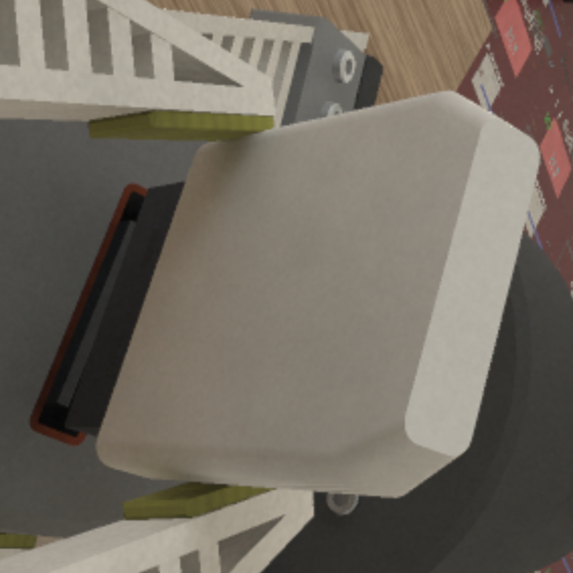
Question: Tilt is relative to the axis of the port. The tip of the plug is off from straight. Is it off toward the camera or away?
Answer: away
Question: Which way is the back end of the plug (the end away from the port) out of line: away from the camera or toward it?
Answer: Toward it
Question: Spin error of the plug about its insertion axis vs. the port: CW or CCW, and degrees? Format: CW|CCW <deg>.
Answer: CCW 3.6
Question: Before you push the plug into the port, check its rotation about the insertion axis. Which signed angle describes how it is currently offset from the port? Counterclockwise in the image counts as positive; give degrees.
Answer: +3.6°
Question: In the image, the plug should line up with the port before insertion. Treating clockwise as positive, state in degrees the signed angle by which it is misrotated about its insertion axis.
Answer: -3.6°
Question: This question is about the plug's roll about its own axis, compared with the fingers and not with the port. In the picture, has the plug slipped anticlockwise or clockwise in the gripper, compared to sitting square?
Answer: clockwise
